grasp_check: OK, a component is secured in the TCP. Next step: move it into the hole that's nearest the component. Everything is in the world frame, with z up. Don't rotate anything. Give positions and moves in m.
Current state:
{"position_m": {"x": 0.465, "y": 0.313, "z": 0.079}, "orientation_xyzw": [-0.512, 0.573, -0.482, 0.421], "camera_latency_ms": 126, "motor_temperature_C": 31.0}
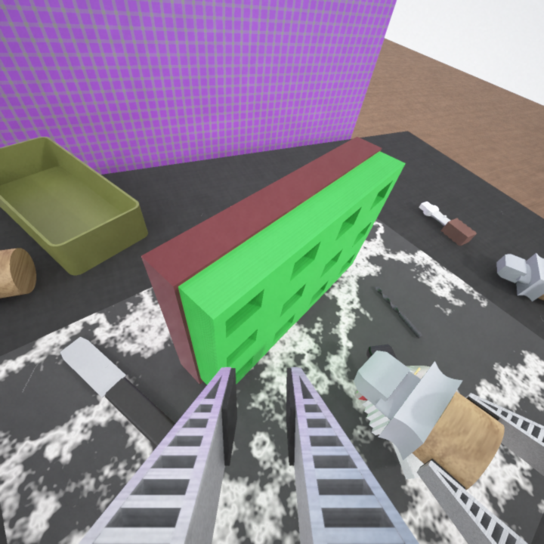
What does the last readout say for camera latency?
126 ms
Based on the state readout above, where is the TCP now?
{"x": 0.465, "y": 0.313, "z": 0.079}
